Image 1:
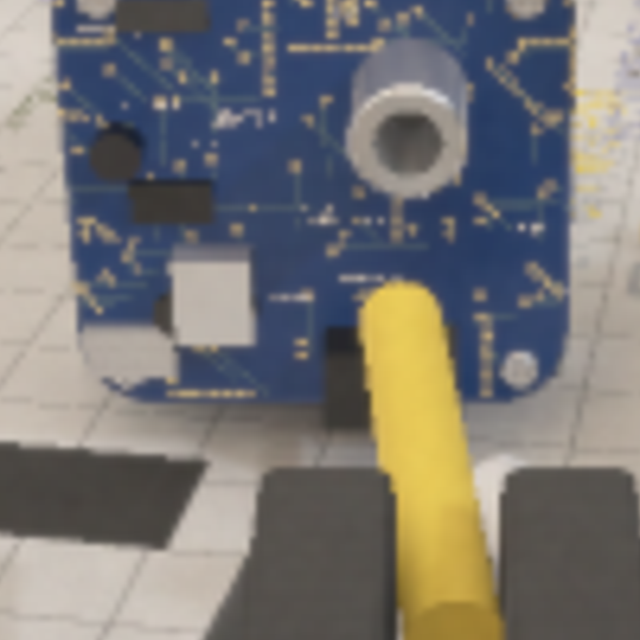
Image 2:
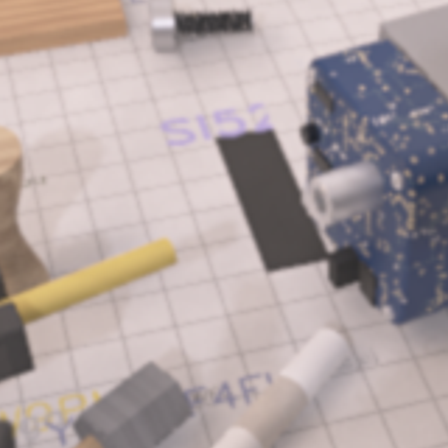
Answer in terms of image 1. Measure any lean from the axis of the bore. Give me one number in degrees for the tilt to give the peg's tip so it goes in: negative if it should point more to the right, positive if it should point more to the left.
-5°

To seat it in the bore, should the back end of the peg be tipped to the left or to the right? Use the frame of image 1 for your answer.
left

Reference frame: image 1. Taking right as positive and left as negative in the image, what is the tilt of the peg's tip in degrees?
-5°
